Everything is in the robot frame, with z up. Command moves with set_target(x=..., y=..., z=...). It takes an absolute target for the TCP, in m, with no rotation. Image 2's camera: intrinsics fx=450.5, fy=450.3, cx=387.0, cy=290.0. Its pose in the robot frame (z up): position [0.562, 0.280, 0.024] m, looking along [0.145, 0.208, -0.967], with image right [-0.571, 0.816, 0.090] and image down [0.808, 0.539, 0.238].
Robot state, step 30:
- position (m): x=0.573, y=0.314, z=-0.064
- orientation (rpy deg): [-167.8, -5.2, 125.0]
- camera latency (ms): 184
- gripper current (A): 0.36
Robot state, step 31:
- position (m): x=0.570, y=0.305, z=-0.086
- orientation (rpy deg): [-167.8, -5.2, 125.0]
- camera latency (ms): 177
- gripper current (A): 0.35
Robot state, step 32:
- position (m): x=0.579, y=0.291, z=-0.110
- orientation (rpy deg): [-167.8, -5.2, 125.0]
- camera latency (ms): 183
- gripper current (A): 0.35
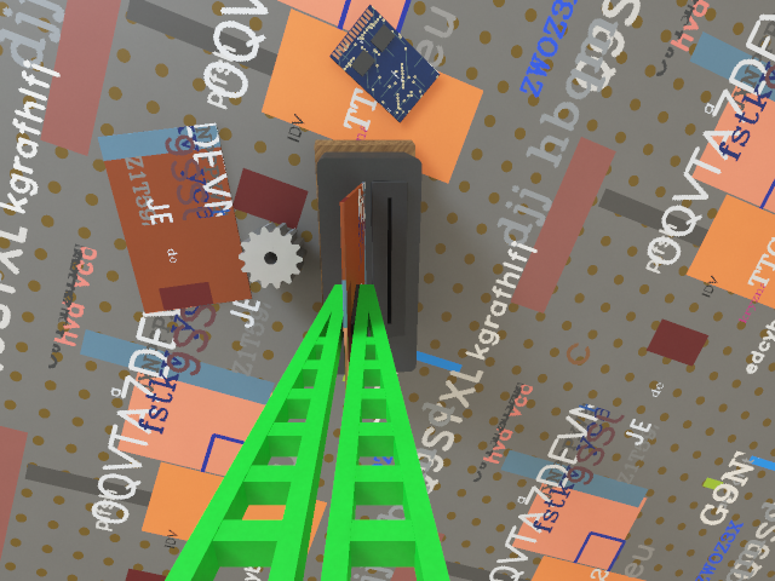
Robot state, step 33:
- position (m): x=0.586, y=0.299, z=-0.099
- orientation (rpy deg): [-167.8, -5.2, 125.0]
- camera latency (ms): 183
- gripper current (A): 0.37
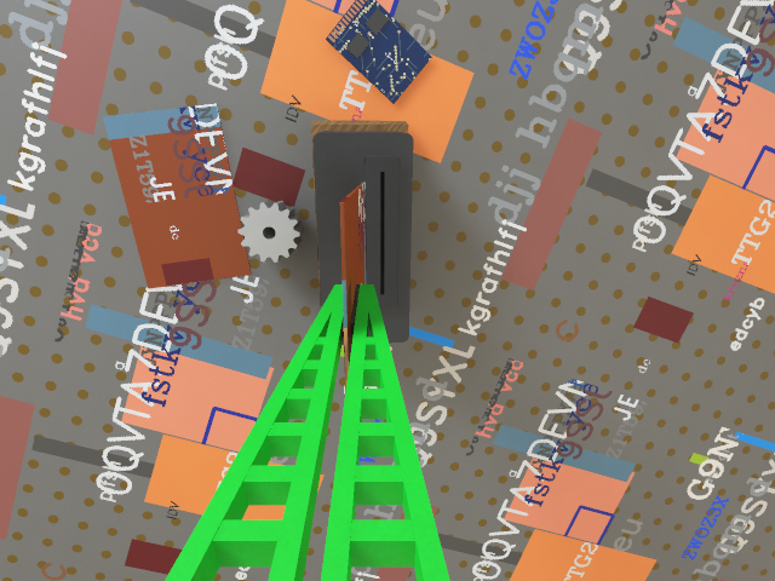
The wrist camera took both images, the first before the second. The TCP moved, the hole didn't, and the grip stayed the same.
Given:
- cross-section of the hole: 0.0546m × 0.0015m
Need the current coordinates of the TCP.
x=0.586, y=0.299, z=-0.099
